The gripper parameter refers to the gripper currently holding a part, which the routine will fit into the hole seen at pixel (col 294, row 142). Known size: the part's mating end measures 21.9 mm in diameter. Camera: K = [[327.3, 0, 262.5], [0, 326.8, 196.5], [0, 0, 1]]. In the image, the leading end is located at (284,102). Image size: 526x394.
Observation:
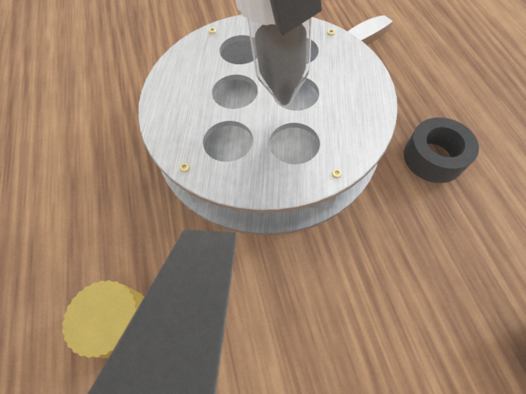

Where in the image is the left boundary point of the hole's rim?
(269,141)
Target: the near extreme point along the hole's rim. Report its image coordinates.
(293,164)
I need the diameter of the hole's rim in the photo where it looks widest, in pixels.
51 px
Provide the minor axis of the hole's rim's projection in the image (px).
41 px
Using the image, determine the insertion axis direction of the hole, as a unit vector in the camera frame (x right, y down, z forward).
[0.03, 0.45, 0.89]
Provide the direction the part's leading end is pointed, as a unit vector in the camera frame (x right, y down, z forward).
[0.10, 0.43, 0.90]
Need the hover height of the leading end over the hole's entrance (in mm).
10.7 mm
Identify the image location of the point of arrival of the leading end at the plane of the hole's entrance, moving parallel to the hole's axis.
(284,117)
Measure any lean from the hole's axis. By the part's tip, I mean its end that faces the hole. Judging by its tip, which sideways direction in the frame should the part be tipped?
Left
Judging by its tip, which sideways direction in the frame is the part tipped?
Right
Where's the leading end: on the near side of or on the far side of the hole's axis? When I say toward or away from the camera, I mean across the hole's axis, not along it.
Far side
